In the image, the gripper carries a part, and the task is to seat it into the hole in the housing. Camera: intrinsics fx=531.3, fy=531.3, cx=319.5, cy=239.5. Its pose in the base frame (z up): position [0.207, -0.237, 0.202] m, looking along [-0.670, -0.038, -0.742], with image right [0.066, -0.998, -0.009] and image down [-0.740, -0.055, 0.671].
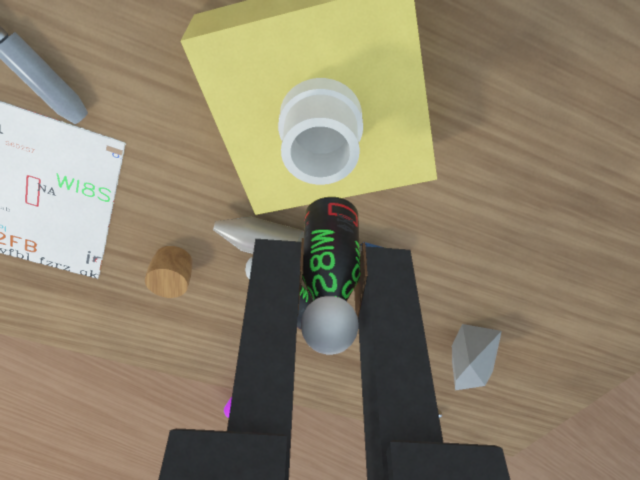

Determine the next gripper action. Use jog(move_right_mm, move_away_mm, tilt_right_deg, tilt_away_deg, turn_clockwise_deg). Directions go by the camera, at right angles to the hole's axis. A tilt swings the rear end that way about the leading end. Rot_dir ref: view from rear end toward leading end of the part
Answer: jog(-3.9, -17.0, 1, -5, 0)
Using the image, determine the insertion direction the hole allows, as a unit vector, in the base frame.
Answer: [0.00, 0.00, -1.00]
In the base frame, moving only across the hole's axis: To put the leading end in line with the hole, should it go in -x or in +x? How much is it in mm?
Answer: 17 mm +x
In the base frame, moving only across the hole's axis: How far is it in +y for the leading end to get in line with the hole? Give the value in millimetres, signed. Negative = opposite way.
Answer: +5
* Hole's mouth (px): [320, 152]
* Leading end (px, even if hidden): [331, 215]
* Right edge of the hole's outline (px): [350, 152]
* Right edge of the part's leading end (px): [356, 215]
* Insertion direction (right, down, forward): [0.01, -0.67, 0.74]
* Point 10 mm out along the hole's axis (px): [320, 169]
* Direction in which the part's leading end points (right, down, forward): [0.03, -0.73, 0.68]
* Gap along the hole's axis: 12 mm
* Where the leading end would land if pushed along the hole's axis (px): [331, 193]
